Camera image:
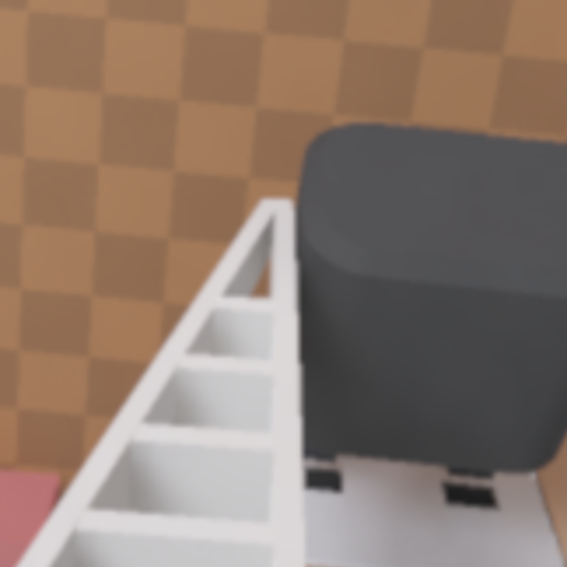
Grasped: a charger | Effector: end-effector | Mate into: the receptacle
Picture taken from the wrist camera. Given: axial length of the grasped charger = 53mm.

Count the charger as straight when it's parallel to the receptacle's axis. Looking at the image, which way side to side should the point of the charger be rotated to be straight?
Right
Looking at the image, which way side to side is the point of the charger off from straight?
Left
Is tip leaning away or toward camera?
away
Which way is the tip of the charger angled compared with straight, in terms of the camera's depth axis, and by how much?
Away from the camera, 20°
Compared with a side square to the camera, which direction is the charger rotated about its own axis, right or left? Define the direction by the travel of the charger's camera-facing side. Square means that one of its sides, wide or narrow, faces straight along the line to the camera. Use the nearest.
right
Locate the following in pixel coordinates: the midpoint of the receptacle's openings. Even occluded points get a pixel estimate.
[393, 487]
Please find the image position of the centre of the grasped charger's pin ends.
[390, 459]
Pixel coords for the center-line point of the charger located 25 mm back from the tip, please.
[424, 349]
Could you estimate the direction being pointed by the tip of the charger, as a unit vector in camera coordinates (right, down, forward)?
[-0.06, 0.72, 0.69]
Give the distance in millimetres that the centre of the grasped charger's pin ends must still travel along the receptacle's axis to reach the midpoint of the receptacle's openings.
4 mm
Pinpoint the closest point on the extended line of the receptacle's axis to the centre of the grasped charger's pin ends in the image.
[397, 461]
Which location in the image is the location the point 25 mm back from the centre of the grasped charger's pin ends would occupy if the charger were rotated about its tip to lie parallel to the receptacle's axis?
[419, 305]
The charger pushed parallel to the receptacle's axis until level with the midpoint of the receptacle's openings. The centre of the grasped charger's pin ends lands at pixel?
[385, 484]
